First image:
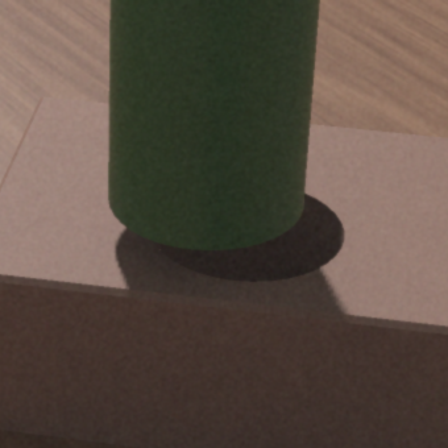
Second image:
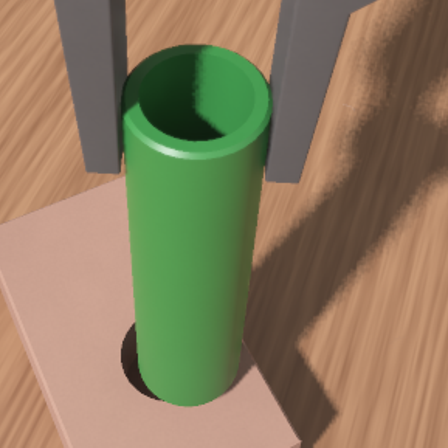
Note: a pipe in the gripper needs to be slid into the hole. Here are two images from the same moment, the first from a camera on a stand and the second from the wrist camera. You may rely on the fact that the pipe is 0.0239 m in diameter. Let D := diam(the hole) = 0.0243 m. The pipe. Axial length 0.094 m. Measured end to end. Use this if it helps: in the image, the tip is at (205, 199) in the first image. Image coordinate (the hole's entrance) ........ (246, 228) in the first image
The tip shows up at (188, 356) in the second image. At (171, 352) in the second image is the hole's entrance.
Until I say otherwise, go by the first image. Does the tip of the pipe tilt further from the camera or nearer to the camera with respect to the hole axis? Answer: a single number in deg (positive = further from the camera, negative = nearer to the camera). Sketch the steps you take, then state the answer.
Tip at (205, 199)
20 mm back along its center line: (212, 48)
If it were straight, that would be at (214, 48)
The difference has a component of 0.1 px further from the camera
At about 3.8 px/mm, that's 0.1 / 3.8 = 0.0 mm
Its upper end leans asin(0.0 / 20) = 0° that way
Final answer: 0

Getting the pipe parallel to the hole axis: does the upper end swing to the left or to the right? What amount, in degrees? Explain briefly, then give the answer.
Tip at (205, 199)
20 mm back along its center line: (212, 48)
If it were straight, that would be at (214, 48)
The difference has a component of 1.9 px to the left
At about 8.64 px/mm, that's 1.9 / 8.64 = 0.2 mm
Its upper end leans asin(0.2 / 20) = 1° that way, so its tip points to the right
Final answer: Right, 1 deg

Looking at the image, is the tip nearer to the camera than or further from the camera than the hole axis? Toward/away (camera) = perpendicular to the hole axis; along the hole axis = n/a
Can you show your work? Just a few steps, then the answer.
The first image: tip at (205, 199), hole at (246, 228)
The second image: tip at (188, 356), hole at (171, 352)
Let g be the gap along the axis, d the offset away from the first image's camera, and s the offset to the right in the first image
s ≈ -5.2 mm
In the first image it looks 3.3 mm out along the axis: 0.86 g + 0.51 d + 0.01 s = 3.3
In the second image it looks 4.2 mm across the axis (right is positive): -0.86 d - 0.51 s = 4.2
Solving: g = 5.0 mm, d = -1.8 mm
Final answer: Nearer
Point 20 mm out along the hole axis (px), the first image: (257, 83)
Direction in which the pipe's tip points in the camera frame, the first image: [0.00, 0.81, 0.59]
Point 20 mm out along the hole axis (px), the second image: (170, 312)
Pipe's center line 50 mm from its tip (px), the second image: (192, 244)
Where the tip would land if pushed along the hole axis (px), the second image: (188, 365)
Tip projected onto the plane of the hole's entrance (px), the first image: (203, 233)
